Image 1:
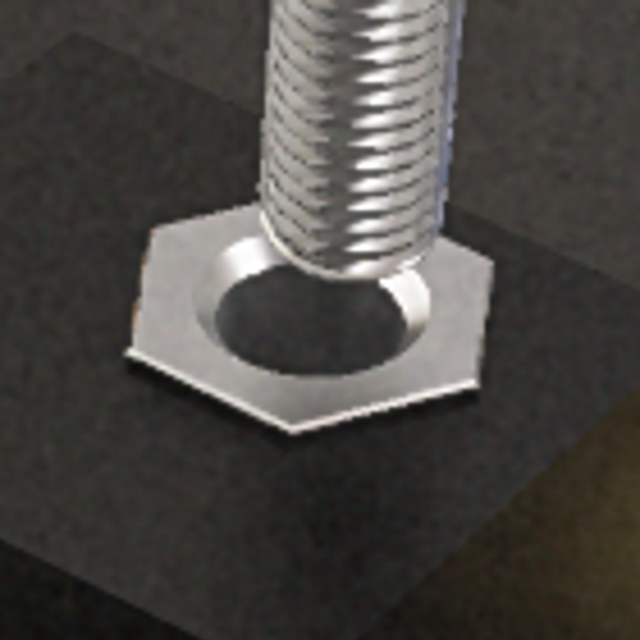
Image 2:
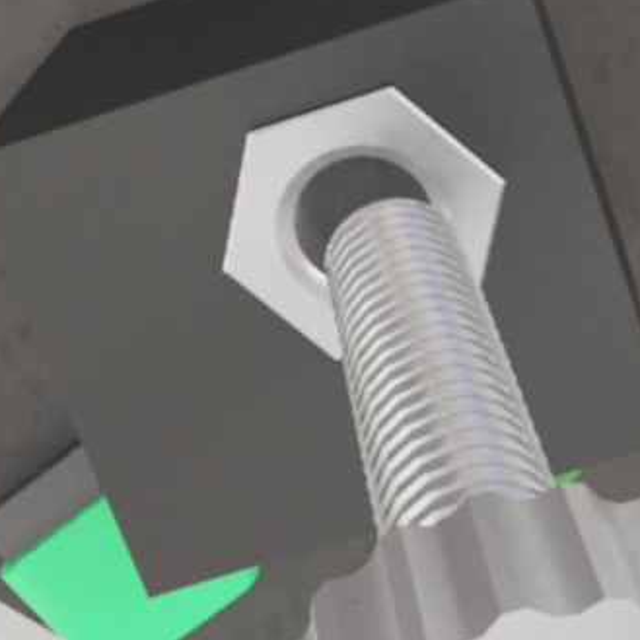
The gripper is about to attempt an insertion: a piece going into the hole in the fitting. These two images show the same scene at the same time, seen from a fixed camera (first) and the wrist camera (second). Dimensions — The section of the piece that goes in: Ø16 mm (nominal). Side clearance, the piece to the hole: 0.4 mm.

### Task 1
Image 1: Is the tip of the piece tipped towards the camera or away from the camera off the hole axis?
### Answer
Away
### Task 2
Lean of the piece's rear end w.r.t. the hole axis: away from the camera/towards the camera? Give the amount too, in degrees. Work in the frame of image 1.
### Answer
11° towards
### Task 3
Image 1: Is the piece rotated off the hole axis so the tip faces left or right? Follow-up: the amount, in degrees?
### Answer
1° left
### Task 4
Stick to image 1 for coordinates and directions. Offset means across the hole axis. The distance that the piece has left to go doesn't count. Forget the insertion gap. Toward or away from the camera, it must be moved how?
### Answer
Away from the camera
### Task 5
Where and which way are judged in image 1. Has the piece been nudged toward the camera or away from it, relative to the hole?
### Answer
Toward it
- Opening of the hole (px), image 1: [311, 302]
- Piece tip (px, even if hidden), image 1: [350, 218]
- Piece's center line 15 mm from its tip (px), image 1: [360, 96]
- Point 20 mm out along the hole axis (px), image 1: [320, 113]
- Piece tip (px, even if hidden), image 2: [393, 259]
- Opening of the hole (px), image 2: [363, 228]
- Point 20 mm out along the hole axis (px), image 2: [354, 297]
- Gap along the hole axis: 11 mm
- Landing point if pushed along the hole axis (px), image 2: [396, 222]
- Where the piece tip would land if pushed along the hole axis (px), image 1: [344, 323]
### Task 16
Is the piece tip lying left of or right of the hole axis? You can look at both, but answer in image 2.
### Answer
Right
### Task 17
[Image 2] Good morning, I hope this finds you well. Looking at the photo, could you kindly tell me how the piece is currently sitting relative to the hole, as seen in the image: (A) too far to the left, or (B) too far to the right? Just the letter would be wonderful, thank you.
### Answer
B
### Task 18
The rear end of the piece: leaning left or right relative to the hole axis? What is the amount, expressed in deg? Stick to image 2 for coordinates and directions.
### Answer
10° right
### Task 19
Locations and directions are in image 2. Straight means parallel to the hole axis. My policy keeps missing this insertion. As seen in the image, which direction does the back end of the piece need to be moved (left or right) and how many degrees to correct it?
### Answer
Left, 10 degrees
